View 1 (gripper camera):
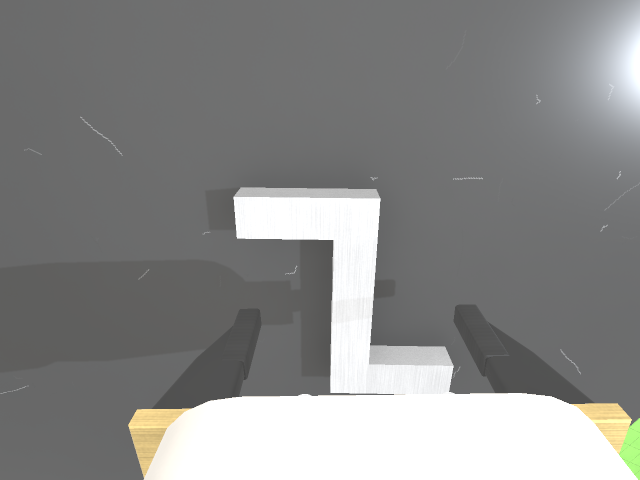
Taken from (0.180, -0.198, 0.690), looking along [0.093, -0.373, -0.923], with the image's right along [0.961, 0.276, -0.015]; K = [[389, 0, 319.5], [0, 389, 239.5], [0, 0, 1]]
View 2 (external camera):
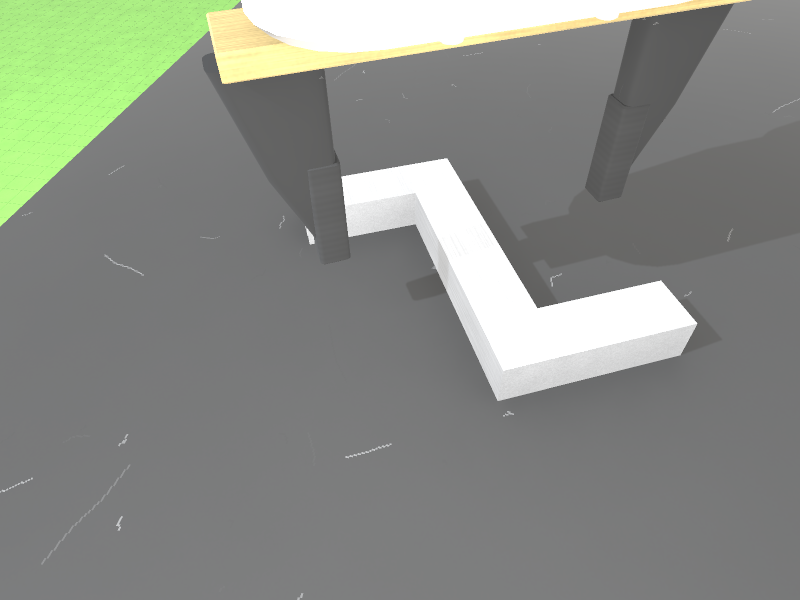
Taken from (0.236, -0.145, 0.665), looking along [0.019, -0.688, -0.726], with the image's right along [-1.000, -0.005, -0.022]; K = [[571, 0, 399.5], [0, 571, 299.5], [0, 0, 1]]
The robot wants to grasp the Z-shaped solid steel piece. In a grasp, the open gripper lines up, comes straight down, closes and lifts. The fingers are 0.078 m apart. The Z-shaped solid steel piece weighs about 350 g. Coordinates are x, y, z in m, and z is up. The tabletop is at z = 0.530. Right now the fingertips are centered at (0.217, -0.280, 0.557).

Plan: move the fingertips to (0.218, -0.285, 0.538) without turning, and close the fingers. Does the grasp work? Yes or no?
Yes

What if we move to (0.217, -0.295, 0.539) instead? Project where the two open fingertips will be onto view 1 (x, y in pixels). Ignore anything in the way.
(261, 323) and (430, 320)

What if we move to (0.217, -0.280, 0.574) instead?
(253, 344) and (468, 341)

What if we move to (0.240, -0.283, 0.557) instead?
(314, 337) and (504, 334)
